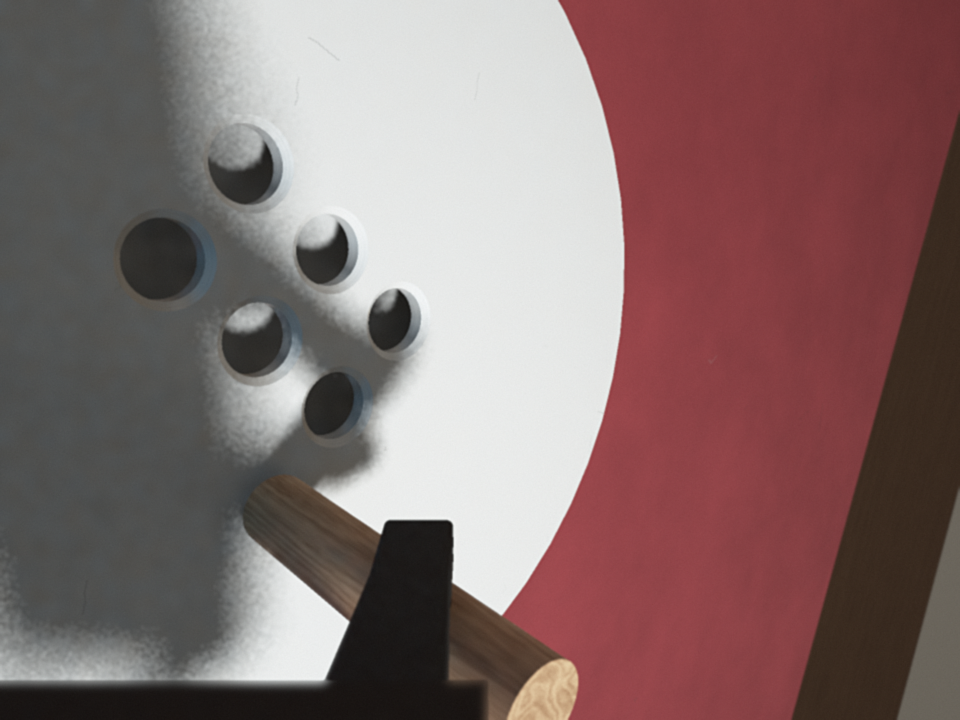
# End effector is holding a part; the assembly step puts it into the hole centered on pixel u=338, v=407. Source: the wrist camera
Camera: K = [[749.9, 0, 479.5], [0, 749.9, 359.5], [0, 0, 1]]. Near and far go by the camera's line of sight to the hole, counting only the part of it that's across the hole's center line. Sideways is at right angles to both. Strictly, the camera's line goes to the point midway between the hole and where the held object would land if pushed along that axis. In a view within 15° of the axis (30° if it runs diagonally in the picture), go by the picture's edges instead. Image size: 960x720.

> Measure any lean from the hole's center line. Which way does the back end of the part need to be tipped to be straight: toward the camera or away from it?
The back end needs to be tipped toward the camera.

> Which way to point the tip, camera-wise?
Away from the camera.

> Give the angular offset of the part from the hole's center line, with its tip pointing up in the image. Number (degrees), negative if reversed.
+3.0

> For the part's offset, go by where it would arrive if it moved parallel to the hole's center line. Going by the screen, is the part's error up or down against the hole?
The error is down on the screen.

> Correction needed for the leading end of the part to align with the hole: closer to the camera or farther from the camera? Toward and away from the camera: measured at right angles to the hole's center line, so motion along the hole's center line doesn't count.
farther
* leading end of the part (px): (276, 509)
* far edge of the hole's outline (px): (362, 421)
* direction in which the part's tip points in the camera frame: [-0.68, -0.23, 0.70]
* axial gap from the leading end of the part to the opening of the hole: 0.0037 m
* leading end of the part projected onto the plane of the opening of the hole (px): (268, 503)
